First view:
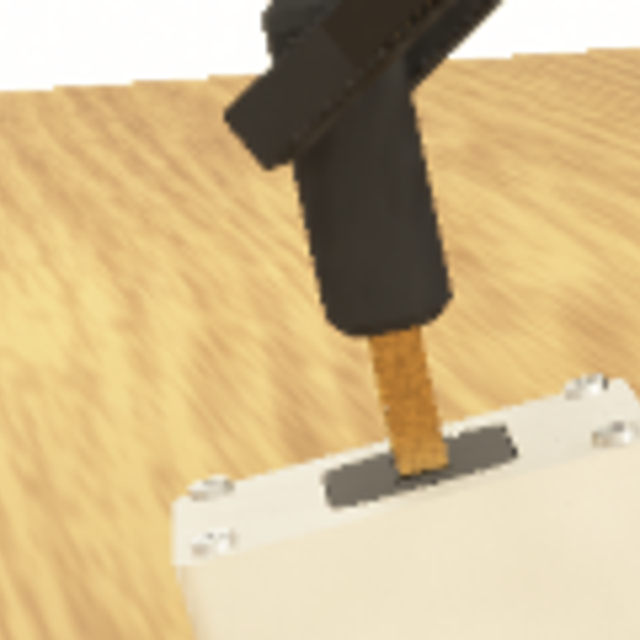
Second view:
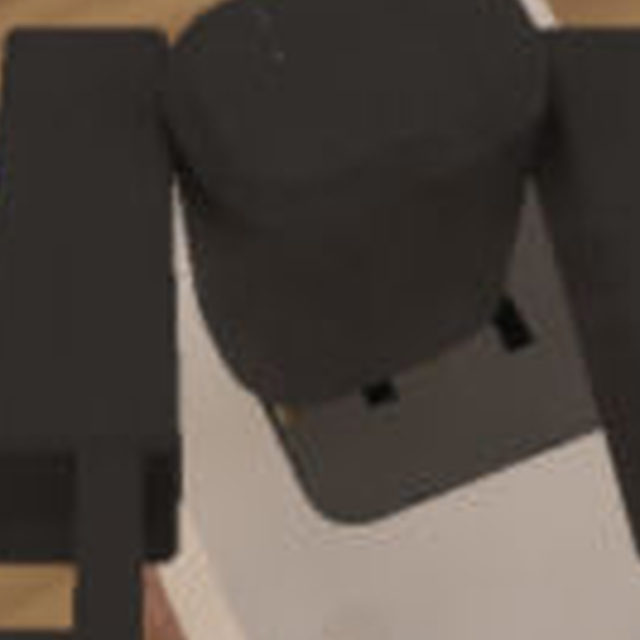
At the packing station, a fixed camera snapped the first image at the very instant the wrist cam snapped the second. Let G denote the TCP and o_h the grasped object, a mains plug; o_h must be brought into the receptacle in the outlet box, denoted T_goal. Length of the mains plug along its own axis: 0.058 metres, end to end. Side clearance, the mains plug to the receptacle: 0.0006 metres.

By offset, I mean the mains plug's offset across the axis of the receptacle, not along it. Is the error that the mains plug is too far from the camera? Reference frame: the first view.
No
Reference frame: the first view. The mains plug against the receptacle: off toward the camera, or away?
toward the camera
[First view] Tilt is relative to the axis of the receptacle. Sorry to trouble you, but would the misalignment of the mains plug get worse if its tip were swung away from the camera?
Yes
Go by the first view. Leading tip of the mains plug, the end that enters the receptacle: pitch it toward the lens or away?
Toward the lens
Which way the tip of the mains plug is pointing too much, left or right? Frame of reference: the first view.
It points too much to the left.
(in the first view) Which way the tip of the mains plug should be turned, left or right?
It should be turned to the right.
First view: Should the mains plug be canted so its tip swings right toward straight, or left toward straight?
Right
